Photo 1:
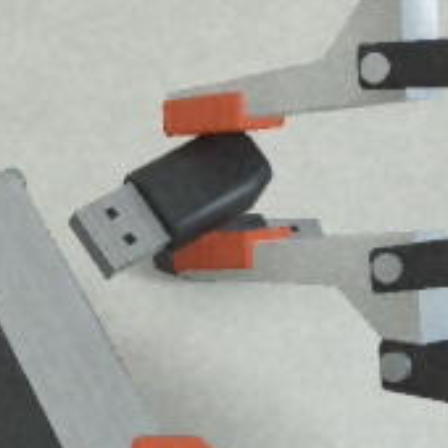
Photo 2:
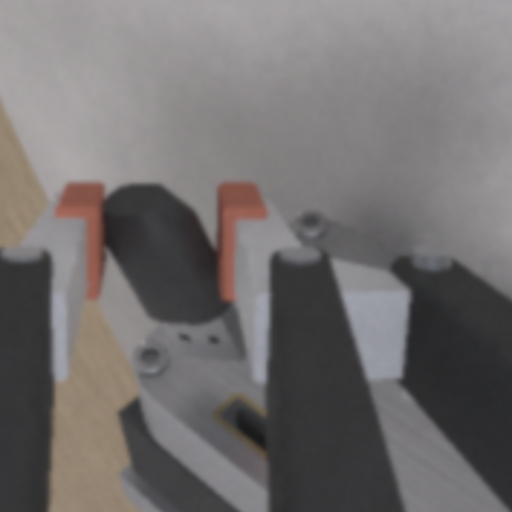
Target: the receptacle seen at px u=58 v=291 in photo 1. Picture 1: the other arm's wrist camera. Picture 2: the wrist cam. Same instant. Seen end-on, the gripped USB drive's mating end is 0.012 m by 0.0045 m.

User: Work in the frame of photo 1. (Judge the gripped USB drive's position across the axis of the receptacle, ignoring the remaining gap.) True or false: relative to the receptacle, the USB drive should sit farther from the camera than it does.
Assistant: False

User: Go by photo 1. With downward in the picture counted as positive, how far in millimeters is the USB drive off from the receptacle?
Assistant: -6.1 mm

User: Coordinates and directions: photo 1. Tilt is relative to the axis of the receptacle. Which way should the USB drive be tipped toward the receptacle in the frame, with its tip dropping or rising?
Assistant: rising

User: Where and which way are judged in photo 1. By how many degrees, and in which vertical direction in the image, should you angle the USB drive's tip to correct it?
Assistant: 16° up

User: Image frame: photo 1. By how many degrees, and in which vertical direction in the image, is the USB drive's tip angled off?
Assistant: 16° down

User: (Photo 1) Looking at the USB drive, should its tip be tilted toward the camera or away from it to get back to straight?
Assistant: away

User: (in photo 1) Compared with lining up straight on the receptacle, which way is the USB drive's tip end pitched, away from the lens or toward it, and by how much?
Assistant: Toward the lens, 3°
